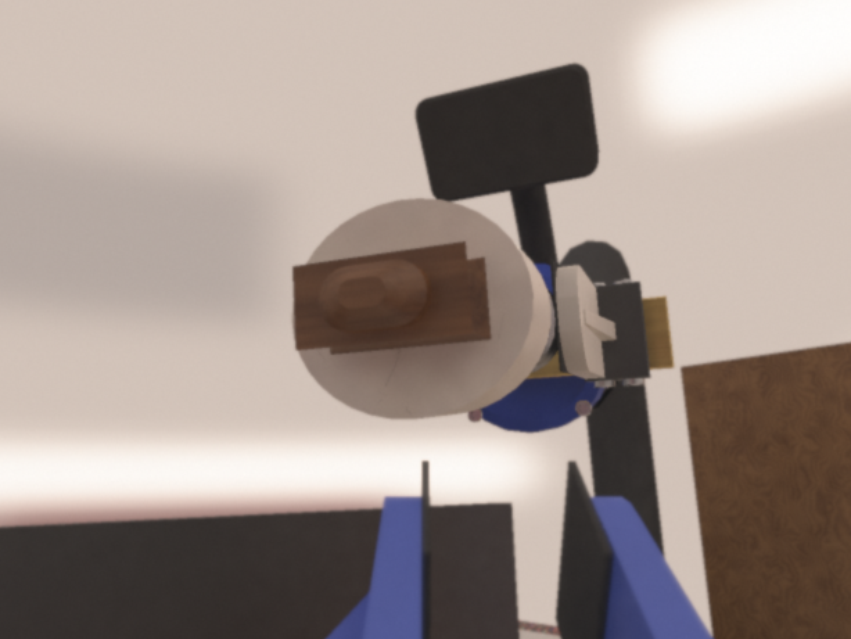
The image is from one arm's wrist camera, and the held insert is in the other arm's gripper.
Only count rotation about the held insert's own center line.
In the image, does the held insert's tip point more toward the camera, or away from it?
Toward
